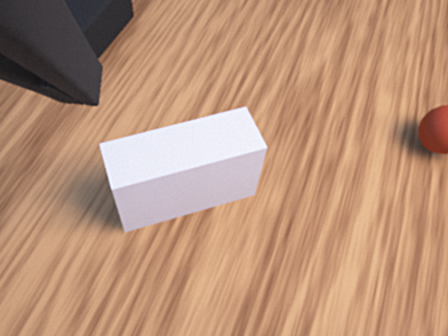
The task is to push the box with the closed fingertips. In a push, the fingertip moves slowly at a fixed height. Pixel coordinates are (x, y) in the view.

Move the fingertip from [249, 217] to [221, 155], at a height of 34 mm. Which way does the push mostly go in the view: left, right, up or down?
up

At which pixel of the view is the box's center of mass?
[183, 171]

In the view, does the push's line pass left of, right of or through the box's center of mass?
Right of it

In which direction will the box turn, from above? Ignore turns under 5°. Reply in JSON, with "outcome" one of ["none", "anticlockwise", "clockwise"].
{"outcome": "anticlockwise"}
